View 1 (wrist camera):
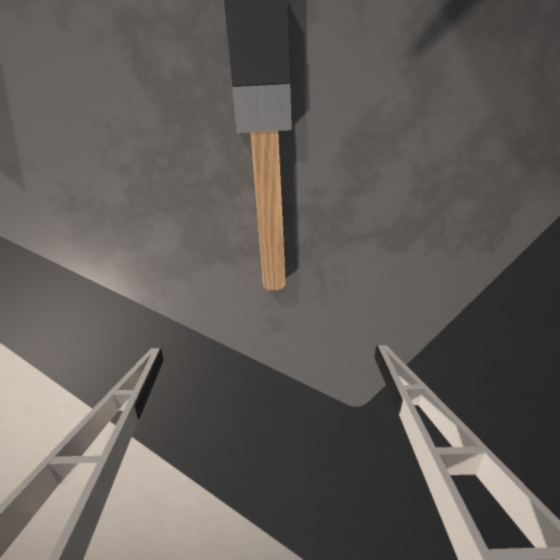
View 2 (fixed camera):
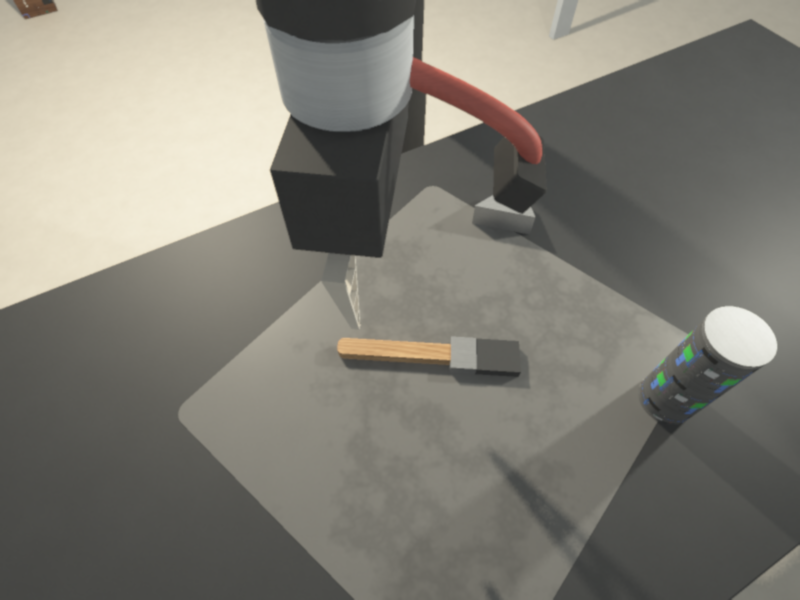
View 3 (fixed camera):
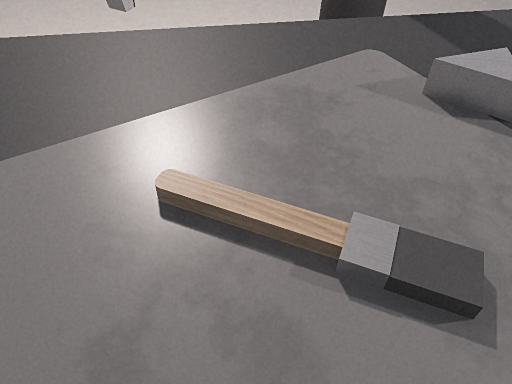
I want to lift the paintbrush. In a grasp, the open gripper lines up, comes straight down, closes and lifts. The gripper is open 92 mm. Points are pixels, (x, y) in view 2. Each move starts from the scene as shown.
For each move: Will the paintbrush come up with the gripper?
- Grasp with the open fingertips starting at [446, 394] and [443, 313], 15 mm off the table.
No.
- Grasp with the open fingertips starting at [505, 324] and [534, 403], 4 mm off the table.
No.
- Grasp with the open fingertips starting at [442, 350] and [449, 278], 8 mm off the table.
No.
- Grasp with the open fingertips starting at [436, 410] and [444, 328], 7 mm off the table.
Yes.
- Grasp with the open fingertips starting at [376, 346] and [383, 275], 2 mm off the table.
No.
